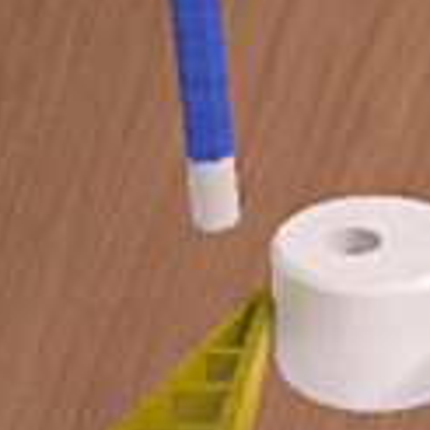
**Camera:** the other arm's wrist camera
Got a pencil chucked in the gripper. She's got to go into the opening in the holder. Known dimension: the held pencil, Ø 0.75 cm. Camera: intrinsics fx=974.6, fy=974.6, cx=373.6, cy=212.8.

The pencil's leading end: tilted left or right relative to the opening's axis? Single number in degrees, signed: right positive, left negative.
1

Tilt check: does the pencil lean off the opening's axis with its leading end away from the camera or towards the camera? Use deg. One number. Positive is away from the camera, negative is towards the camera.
-1
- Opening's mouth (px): [352, 240]
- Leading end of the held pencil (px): [216, 224]
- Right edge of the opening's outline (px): [382, 239]
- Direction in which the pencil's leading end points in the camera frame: [0.02, 0.90, 0.43]
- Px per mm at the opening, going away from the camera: 2.8
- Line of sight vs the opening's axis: 63 deg
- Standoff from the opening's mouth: 3.3 mm
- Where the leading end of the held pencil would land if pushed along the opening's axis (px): [218, 242]
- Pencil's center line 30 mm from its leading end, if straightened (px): [203, 48]
